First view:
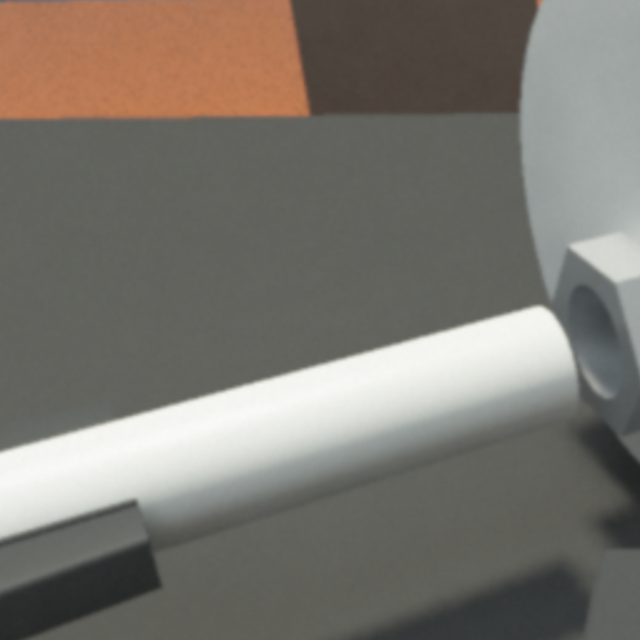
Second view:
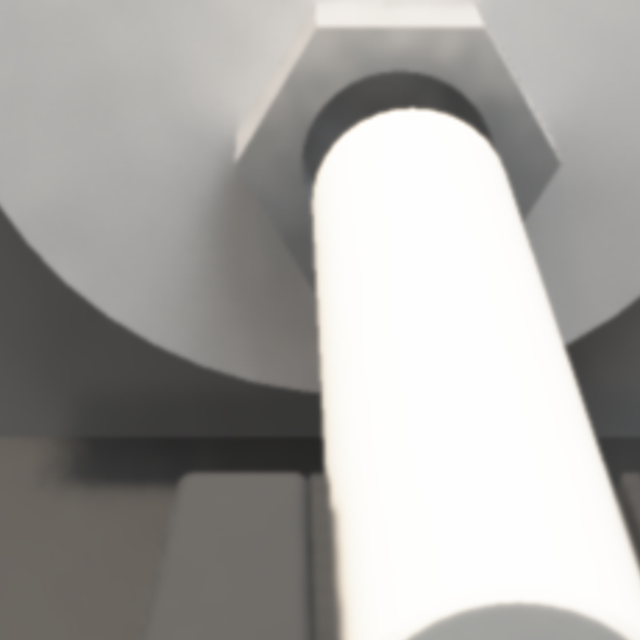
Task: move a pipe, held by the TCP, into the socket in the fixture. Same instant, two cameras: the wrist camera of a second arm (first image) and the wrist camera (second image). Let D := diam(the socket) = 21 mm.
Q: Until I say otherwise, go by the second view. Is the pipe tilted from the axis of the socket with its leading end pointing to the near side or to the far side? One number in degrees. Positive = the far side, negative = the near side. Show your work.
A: Leading end at (411, 203)
50 mm back along its center line: (450, 411)
If it were straight, that would be at (450, 411)
The difference has a component of 0.0 px to the far side
At about 11.26 px/mm, that's 0.0 / 11.26 = 0.0 mm
Its back end leans asin(0.0 / 50) = 0° that way
Final answer: 0

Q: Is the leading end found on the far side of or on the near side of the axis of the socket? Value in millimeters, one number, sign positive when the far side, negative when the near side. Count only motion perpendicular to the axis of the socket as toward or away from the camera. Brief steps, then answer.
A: The second view: leading end at (411, 203), socket at (398, 163)
The first view: leading end at (552, 364), socket at (594, 341)
Let g be the gap along the axis, d the offset away from the second view's camera, and s the offset to the right in the second view
s ≈ 0.6 mm
In the second view it looks 4.4 mm out along the axis: 0.32 g + 0.95 d = 4.4
In the first view it looks 8.3 mm out along the axis: 0.92 g + 0.14 d - 0.36 s = 8.3
Solving: g = 9.0 mm, d = 1.6 mm
Final answer: 1.6

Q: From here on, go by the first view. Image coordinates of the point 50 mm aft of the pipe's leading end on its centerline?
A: (267, 448)

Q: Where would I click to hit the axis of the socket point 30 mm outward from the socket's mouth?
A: (436, 387)

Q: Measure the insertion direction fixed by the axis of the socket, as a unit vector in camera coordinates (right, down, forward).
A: [0.88, -0.26, 0.40]

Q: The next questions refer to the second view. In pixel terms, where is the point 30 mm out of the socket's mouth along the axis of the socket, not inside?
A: (416, 264)

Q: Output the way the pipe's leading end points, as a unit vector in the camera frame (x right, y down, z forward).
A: [0.02, -0.30, 0.95]

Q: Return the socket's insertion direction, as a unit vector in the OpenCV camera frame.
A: [0.02, -0.30, 0.95]

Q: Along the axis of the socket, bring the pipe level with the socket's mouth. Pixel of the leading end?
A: (405, 176)

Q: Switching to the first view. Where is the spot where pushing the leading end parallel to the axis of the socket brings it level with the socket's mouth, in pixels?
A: (597, 350)

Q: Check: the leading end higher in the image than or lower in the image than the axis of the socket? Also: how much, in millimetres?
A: lower, 1.7 mm

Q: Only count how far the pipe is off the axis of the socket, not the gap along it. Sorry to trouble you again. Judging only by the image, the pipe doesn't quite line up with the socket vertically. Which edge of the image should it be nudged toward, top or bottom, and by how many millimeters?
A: Top, 1.7 mm
